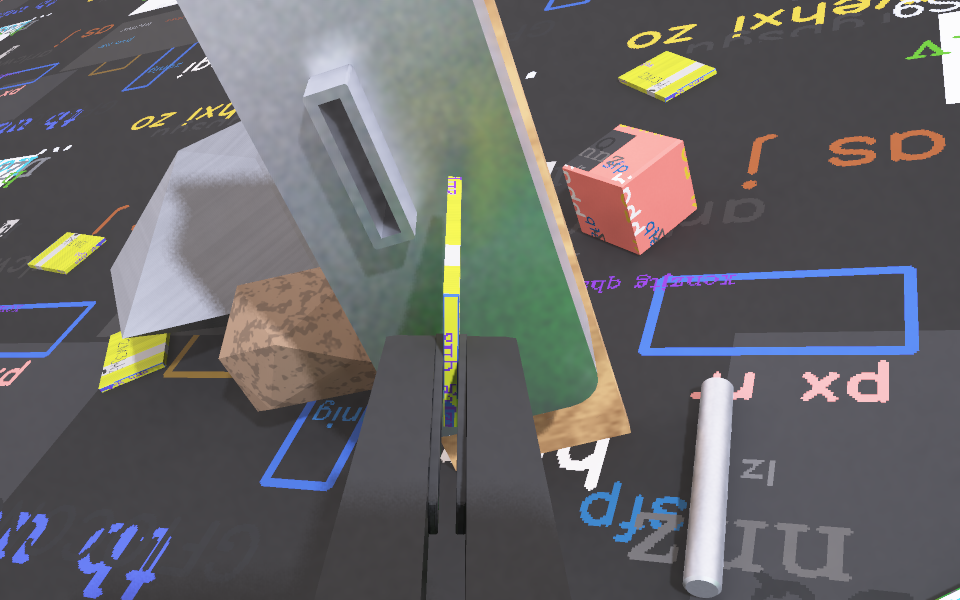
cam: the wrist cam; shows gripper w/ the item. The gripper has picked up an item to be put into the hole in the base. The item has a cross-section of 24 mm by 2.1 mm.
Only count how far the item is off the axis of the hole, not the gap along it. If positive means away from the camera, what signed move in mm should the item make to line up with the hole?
-10 mm
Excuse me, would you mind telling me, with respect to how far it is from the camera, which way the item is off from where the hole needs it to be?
Too far from the camera
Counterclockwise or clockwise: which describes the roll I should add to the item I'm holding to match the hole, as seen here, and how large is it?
Counterclockwise, 20°.
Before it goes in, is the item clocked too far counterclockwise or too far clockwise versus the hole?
clockwise
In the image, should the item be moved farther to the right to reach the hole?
No
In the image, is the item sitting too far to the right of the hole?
Yes
